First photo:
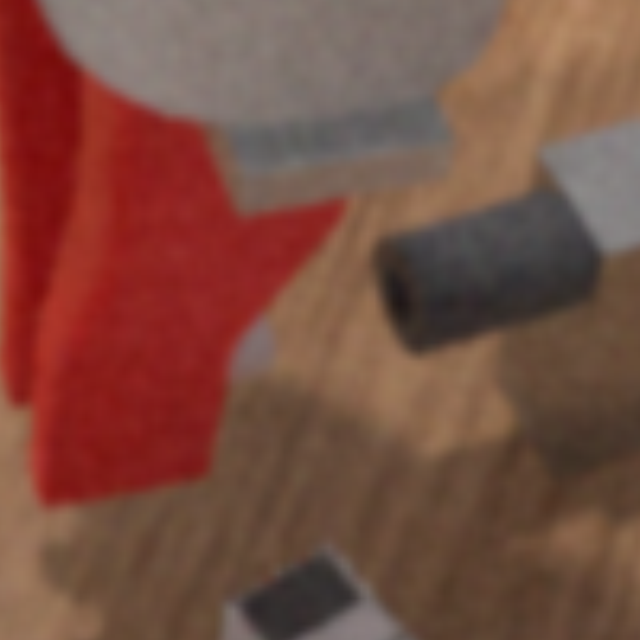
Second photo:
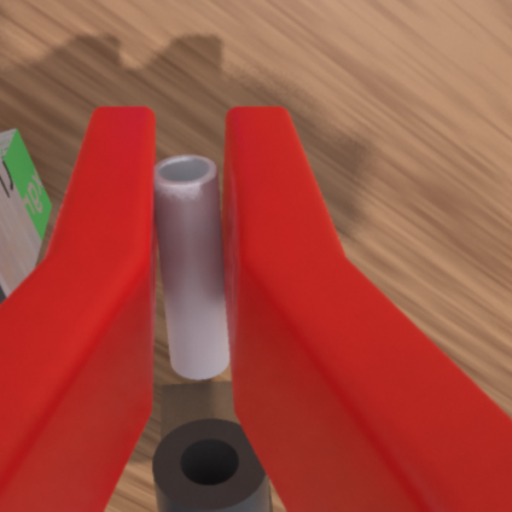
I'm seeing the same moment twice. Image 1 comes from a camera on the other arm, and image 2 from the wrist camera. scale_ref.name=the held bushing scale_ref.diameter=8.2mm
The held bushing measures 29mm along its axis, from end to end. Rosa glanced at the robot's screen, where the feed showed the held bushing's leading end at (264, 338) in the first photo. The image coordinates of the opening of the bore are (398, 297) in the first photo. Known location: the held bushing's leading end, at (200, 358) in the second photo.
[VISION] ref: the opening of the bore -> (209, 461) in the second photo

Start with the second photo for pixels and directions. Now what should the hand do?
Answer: It's lined up and straight, so guide it straight in.
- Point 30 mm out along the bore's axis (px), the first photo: (194, 359)
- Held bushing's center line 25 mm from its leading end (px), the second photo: (186, 201)
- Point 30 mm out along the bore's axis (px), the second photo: (195, 299)
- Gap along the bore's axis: 20 mm
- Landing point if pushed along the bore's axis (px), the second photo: (208, 461)
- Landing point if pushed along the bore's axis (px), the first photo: (399, 297)
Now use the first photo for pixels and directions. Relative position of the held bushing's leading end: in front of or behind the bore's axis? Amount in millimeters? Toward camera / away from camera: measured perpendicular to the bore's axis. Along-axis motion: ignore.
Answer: 0 mm
